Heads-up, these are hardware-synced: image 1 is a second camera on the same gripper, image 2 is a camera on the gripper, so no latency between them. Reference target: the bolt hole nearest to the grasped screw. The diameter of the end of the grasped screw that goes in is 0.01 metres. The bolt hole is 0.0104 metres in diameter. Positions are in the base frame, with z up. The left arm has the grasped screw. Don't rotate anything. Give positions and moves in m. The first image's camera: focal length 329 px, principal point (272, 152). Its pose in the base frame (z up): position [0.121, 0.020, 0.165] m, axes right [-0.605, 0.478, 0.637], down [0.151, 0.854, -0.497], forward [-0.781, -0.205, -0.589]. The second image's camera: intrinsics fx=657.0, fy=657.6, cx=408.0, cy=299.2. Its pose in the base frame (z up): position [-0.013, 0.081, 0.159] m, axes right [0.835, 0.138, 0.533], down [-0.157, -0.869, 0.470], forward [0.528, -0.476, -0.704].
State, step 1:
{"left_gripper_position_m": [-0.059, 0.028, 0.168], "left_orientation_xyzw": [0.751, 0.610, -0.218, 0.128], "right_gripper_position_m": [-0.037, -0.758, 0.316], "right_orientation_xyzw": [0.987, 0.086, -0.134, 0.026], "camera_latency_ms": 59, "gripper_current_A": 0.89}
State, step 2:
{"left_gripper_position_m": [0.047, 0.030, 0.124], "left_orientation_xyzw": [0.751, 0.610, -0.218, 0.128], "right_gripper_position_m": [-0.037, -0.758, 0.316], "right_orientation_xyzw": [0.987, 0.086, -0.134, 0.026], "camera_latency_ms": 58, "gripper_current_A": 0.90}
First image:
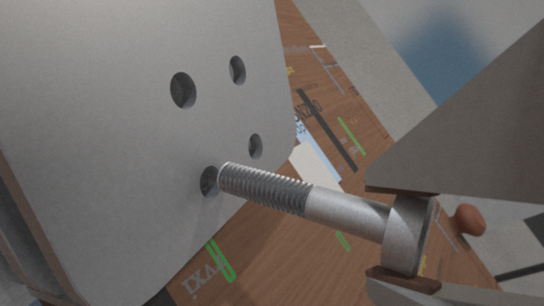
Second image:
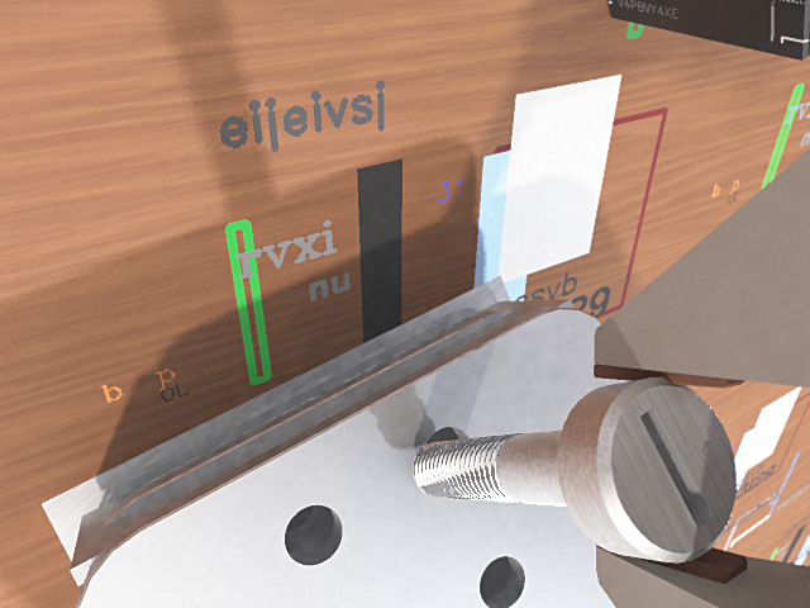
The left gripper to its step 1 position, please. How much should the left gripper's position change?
[-0.106, -0.002, 0.044]
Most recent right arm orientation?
[0.987, 0.086, -0.134, 0.026]
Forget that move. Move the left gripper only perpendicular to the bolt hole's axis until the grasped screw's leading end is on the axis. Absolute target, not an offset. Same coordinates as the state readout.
[0.051, 0.031, 0.124]
